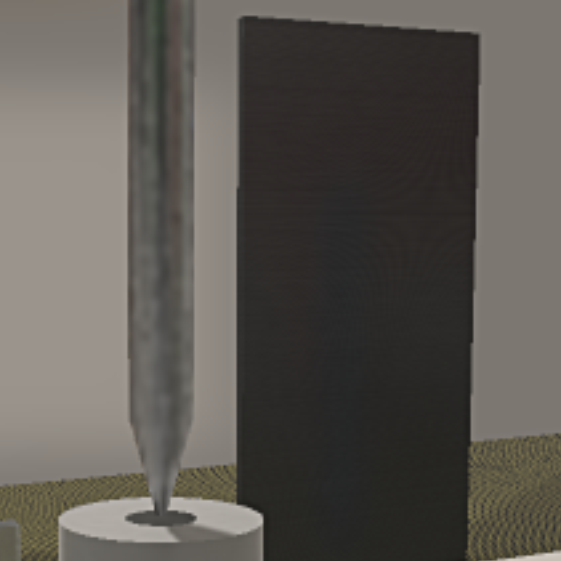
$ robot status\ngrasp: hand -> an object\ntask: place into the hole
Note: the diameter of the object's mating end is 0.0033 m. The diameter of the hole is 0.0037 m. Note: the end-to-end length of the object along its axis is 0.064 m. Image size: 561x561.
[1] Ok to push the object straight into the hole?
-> Yes. It's lined up and straight, so slide it straight in.

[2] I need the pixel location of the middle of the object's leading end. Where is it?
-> (161, 515)

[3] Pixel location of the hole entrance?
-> (161, 517)

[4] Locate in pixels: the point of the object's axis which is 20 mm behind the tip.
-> (161, 119)

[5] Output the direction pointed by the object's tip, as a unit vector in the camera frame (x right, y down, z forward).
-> [0.00, 1.00, 0.08]

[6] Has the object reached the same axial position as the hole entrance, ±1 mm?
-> Yes

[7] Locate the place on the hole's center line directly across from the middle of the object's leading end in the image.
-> (161, 515)

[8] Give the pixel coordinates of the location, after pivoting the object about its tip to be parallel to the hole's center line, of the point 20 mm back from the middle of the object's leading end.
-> (161, 119)

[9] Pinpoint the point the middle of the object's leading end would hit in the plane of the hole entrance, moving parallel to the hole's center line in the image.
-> (161, 517)
